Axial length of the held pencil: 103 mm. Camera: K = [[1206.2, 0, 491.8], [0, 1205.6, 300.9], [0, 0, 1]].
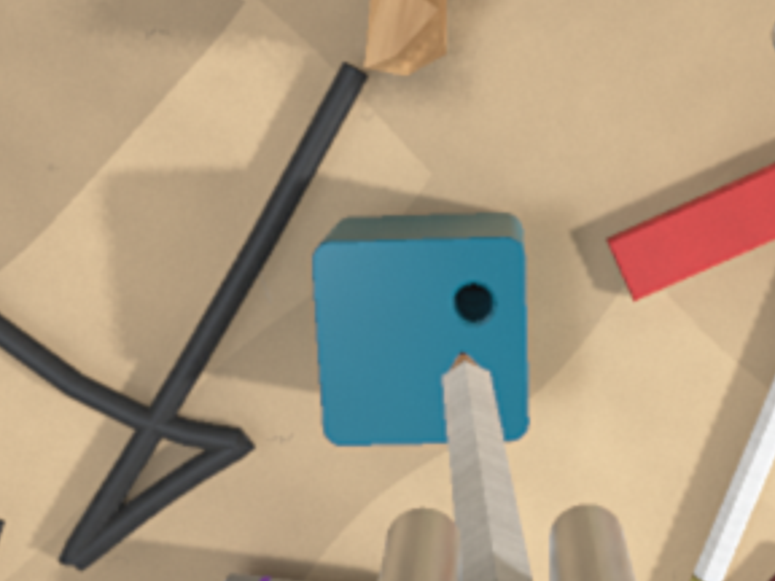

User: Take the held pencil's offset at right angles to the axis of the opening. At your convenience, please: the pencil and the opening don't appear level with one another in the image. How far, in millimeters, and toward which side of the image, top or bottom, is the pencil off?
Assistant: Toward the top, 9.3 mm
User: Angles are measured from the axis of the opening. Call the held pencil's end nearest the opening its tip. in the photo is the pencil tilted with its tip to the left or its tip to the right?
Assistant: left
